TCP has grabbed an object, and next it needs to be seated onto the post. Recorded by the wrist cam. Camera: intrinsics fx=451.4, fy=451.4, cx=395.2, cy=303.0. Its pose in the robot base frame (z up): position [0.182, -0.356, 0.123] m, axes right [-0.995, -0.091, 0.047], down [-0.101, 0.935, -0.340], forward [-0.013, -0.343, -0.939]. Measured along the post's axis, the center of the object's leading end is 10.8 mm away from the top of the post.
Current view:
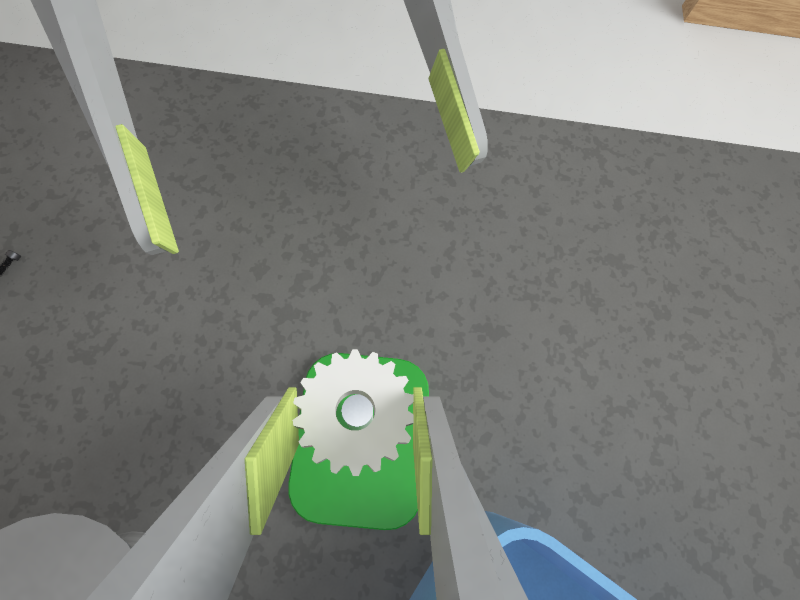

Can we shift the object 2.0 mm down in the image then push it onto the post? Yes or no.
No. That move goes the wrong way. Tilt the object's rear end 3 deg left, pivoting on its lower end. Shift the object 2.0 mm up in the image. Then slide it straight on.

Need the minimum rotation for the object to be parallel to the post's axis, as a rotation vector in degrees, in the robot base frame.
[0, 3, 0]

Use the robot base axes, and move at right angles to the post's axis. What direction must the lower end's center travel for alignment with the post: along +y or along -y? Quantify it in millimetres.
2.1 mm -y

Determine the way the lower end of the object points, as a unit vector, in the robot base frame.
[0.05, 0.01, -1.00]
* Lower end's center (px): (355, 413)
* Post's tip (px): (357, 410)
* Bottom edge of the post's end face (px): (356, 426)
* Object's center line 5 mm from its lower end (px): (355, 410)
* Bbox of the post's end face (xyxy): [341, 394, 373, 426]
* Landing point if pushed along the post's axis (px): (356, 417)
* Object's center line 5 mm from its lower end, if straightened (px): (354, 411)
